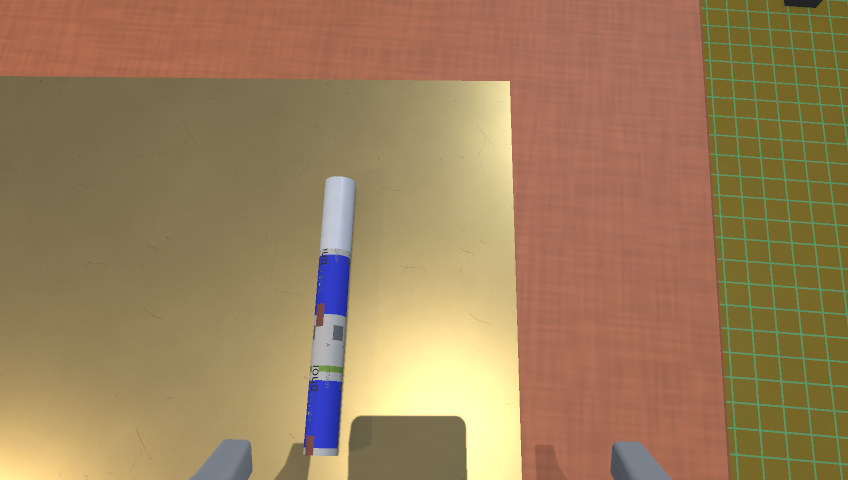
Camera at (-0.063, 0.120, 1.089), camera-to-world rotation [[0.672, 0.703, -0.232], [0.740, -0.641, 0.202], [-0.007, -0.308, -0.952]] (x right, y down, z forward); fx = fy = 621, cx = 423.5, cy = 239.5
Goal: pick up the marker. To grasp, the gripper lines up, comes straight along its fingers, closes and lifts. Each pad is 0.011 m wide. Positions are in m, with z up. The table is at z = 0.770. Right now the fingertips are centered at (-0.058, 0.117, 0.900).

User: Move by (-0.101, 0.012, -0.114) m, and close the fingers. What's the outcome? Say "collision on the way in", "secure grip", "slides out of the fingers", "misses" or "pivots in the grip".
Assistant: slides out of the fingers

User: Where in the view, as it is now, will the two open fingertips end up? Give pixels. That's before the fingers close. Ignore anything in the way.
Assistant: (210, 277) and (414, 278)

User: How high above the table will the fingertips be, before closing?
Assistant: 0.016 m

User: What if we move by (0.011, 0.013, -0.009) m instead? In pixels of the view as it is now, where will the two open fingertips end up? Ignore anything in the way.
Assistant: (317, 452) and (660, 454)
